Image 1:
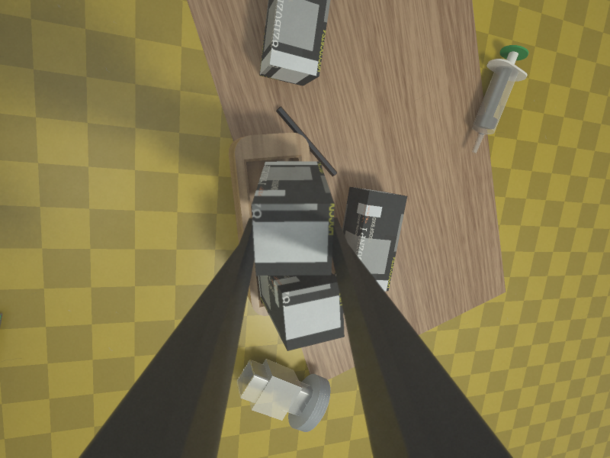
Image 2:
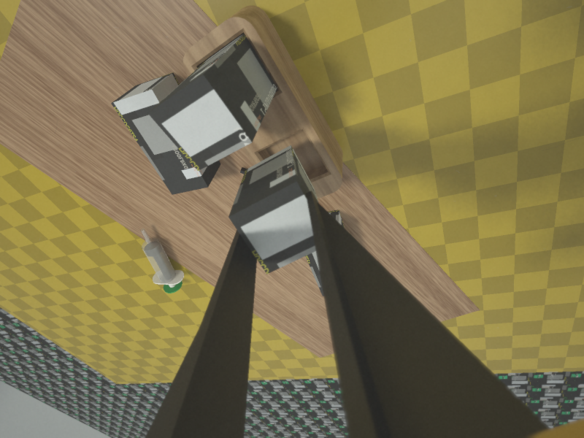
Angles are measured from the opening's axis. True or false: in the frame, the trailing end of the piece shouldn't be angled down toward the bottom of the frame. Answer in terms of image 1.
True

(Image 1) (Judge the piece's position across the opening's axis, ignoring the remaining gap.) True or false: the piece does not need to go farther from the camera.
True

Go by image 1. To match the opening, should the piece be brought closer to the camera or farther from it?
Closer

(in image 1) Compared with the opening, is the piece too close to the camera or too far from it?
Too far

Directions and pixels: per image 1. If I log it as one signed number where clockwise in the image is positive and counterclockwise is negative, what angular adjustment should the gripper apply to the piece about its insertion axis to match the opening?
-2°

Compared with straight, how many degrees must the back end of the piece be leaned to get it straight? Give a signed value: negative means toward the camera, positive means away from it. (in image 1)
+12°

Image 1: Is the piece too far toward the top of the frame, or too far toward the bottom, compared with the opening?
Too far toward the top

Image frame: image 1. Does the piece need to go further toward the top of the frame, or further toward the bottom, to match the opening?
Further toward the bottom
